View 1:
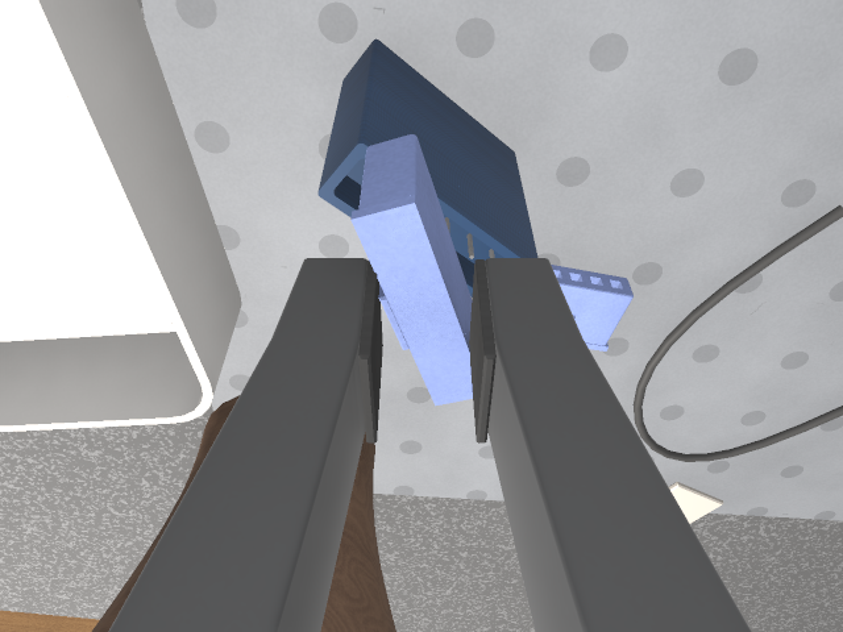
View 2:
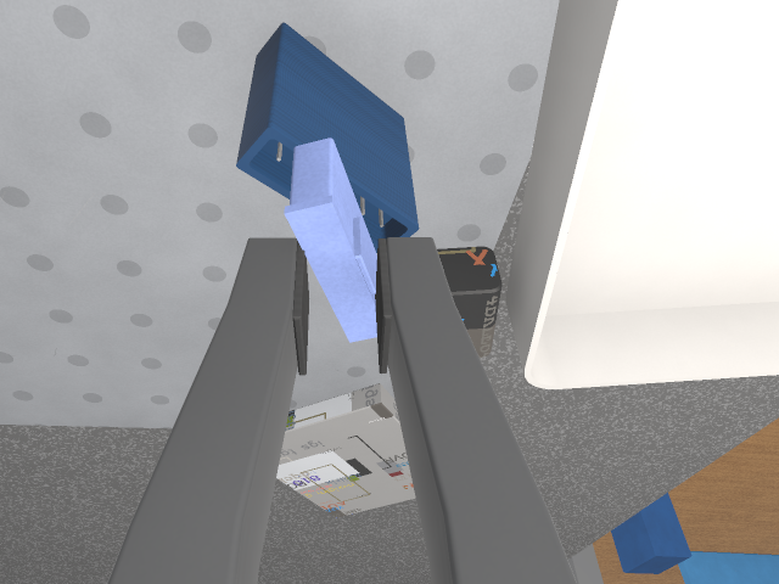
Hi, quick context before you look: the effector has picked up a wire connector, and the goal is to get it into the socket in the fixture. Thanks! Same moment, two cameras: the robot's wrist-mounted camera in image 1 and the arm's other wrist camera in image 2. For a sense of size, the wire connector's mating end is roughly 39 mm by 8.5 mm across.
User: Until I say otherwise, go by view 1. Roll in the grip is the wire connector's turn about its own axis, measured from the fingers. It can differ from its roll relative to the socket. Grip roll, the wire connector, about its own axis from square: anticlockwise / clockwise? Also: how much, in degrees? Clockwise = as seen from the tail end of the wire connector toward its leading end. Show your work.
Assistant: Across its leading end, its midline runs from [403, 241] to [448, 230]
Square in the fingers, that would run from [401, 236] to [449, 236]
So it's rolled about 17° anticlockwise
=> Anticlockwise, 17°

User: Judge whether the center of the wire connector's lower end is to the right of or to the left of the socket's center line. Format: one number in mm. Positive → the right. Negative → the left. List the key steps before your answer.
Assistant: Leading end at [425, 236], socket at [435, 236]
Gap along the axis ≈ 2.3 mm
Pushed straight in, it lands at [425, 228]
Its miss has a component of 9.8 px to the left
Scale that way ≈ 5.52 px/mm
Offset = 9.8 / 5.52 = 1.8 mm
=> -1.8

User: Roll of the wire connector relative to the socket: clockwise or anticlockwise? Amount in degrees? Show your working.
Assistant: Across its leading end, its midline runs from [403, 241] to [448, 230]
Matched to the socket, that would run from [410, 250] to [441, 220]
So it's rolled about 33° clockwise
=> Clockwise, 33°

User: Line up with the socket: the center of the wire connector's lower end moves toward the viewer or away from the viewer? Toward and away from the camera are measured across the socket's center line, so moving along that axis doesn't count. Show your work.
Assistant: View 1: leading end at [425, 236], socket at [435, 236]
View 2: leading end at [341, 211], socket at [333, 199]
Let g be the gap along the axis, d the offset away from view 1's camera, and s the offset to the right in view 1
s ≈ -1.8 mm
In view 1 it looks -0.2 mm out along the axis: 0.58 g + 0.82 d + 0.01 s = -0.2
In view 2 it looks 2.8 mm out along the axis: 0.63 g - 0.77 d + 0.04 s = 2.8
Solving: g = 2.3 mm, d = -1.8 mm
=> Away

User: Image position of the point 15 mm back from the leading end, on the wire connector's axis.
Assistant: [426, 290]

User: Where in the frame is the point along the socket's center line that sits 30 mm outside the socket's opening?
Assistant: [439, 355]

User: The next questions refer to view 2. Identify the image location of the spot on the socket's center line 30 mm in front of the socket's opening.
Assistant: [332, 298]

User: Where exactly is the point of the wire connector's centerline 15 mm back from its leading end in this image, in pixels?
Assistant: [341, 258]

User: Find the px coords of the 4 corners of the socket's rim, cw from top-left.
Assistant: [271, 137], [409, 228], [383, 250], [246, 165]

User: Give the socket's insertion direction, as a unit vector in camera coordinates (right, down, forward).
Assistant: [-0.06, -0.75, 0.66]

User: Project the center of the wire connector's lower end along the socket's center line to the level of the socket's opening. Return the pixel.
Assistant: [341, 205]
